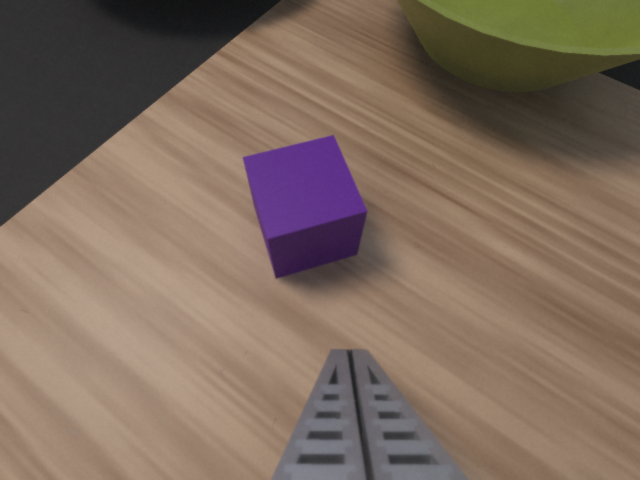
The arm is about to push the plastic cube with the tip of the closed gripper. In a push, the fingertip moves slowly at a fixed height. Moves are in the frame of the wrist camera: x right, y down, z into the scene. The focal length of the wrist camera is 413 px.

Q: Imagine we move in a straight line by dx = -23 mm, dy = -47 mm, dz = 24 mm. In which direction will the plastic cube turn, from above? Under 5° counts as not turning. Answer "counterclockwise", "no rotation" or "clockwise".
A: clockwise

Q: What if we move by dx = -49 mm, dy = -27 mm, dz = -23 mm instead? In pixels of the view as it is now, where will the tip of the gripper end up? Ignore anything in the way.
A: (135, 282)

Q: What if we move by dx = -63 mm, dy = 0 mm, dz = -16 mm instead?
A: (89, 389)

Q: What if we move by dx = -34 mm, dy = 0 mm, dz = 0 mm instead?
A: (227, 369)

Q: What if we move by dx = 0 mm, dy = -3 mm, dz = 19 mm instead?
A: (344, 342)
